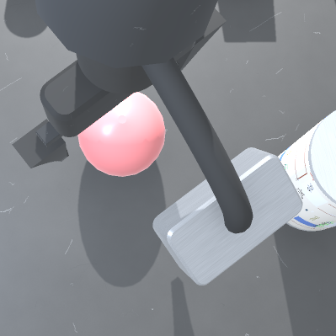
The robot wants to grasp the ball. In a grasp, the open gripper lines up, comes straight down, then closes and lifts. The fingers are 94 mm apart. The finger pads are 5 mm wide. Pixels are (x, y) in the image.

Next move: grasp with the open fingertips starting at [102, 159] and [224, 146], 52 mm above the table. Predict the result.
A finger hits the ball on the way in.
